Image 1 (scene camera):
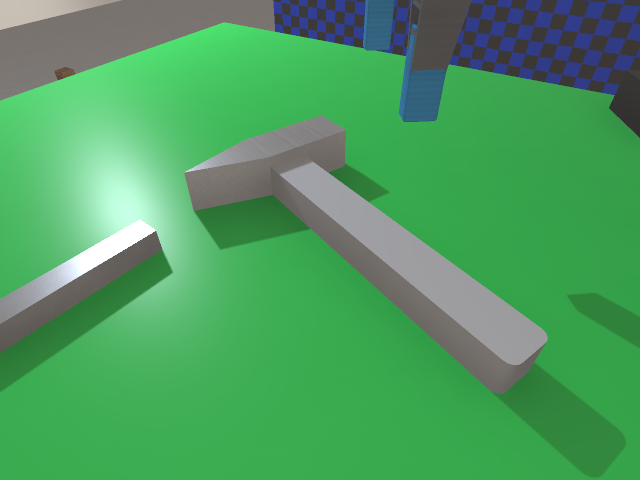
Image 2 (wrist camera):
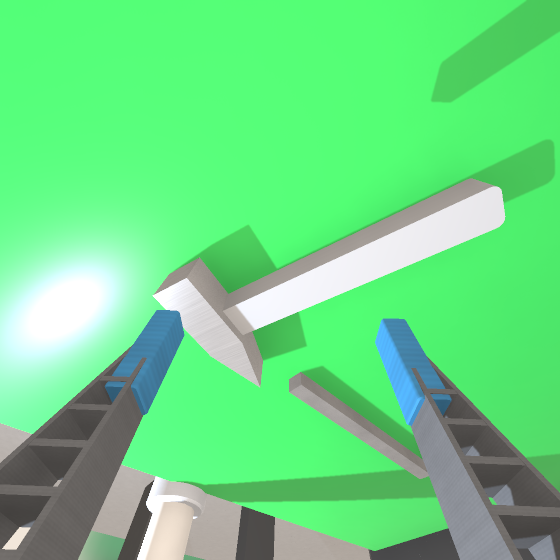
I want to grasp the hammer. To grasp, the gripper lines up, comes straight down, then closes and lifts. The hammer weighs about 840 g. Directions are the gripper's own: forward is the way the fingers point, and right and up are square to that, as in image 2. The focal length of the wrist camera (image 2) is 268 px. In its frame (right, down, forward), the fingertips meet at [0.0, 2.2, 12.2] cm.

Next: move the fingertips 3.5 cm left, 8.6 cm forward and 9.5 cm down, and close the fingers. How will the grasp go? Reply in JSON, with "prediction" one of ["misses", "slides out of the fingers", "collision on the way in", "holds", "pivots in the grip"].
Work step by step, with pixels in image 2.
Open fingertips: [192, 340] and [289, 344]
Their height above the table: 1.0 cm
Way in: clear.
The fingers overlap it by 2.2 cm from their tips.
Width at the pads: 3.5 cm
Once gripped, the pads press on it about 15° from head-on.
Weight: about 840 g
Center of mass: [227, 315], 3.5 cm horizontally from the middle of where it's gripped
That's more twist than the pads can resist.
Answer: {"prediction": "pivots in the grip"}

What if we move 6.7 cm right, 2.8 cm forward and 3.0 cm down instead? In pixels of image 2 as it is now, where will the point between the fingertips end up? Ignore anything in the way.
[391, 339]

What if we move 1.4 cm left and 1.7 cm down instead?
[250, 353]

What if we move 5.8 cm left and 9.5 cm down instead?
[185, 437]

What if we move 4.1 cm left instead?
[190, 324]

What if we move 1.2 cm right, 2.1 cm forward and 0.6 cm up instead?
[305, 291]

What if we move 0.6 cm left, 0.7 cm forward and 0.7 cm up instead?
[268, 306]

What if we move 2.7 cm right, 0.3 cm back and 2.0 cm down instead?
[335, 365]
